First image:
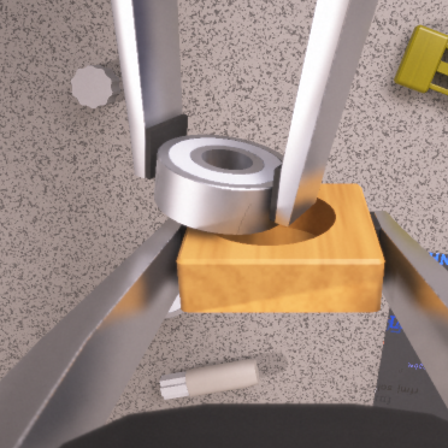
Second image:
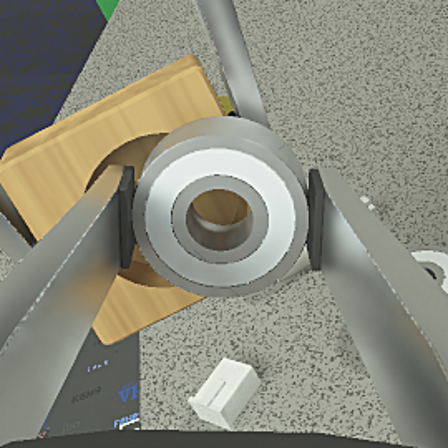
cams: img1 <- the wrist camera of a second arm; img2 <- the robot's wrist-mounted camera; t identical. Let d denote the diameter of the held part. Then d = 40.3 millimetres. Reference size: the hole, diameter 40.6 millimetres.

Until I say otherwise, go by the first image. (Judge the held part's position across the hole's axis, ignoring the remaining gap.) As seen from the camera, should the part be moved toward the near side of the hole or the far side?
near

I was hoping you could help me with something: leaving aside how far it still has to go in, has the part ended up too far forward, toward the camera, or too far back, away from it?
back

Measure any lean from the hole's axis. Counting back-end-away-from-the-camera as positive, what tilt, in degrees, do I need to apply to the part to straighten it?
2 degrees

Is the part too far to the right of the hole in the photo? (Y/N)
N

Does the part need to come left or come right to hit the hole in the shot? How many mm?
Right, 14.5 mm

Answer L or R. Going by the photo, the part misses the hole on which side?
L

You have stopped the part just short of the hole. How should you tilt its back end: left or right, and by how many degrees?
Left, 10°
